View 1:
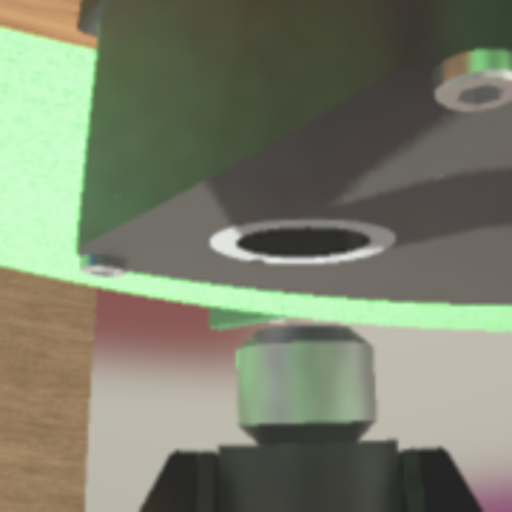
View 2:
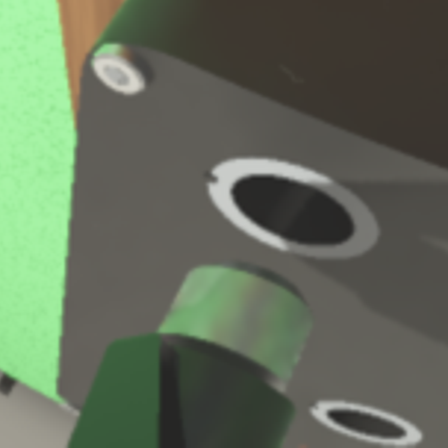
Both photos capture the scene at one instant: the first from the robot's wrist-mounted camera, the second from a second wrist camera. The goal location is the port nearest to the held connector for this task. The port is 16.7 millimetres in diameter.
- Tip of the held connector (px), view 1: [304, 331]
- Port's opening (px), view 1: [303, 243]
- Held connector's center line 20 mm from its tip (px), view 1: [309, 493]
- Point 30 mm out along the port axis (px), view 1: [307, 483]
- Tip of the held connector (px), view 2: [257, 284]
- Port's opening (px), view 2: [291, 211]
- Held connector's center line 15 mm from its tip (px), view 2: [206, 390]
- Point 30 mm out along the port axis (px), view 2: [191, 418]
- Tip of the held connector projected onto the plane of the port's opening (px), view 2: [291, 211]
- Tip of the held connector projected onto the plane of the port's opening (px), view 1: [302, 243]

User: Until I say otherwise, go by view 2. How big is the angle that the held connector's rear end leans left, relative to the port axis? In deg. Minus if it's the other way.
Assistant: 0
